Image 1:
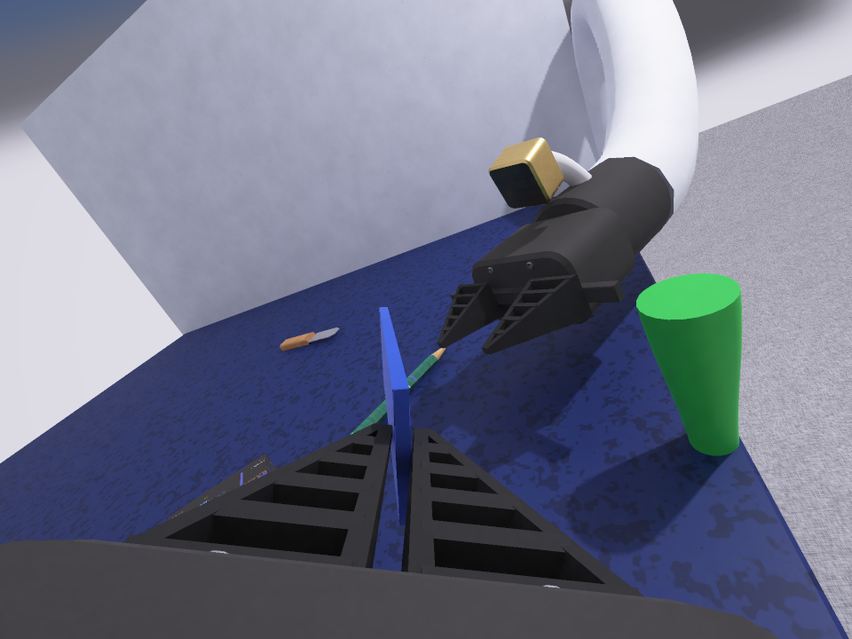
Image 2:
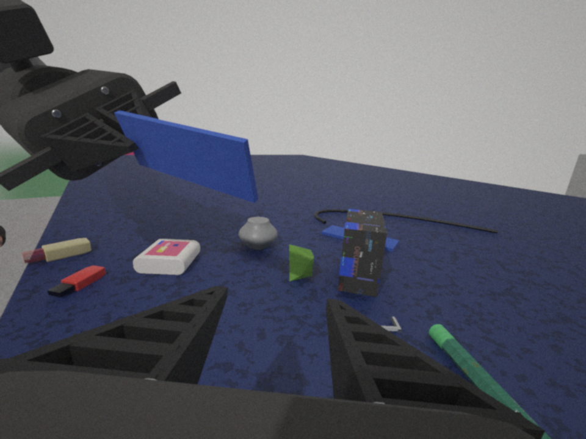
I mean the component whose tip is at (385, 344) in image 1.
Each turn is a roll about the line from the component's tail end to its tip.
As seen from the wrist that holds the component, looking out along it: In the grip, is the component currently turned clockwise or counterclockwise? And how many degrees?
8.7 deg counterclockwise
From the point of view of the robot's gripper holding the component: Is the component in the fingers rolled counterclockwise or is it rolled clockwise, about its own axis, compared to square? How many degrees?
8.7 deg counterclockwise
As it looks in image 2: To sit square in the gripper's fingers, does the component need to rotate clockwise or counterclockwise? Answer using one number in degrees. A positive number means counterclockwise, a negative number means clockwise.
8.7
